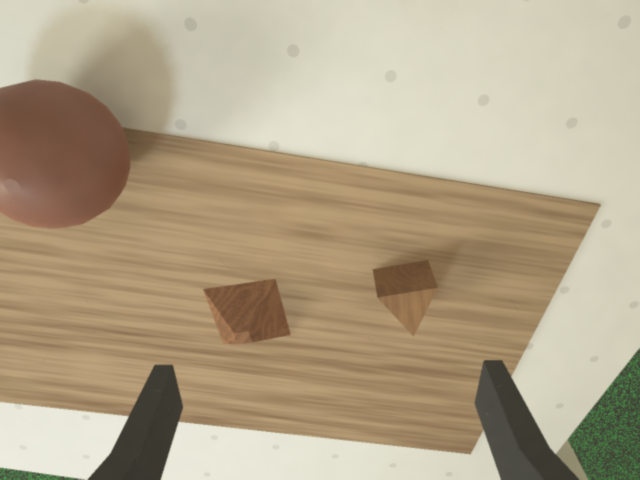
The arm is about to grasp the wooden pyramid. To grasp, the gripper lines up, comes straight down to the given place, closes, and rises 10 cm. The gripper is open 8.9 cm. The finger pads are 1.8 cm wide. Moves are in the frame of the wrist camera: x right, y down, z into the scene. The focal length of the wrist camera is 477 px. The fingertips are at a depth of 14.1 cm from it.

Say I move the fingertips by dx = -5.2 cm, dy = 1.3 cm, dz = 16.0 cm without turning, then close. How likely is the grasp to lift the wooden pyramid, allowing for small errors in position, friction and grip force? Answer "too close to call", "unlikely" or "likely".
unlikely
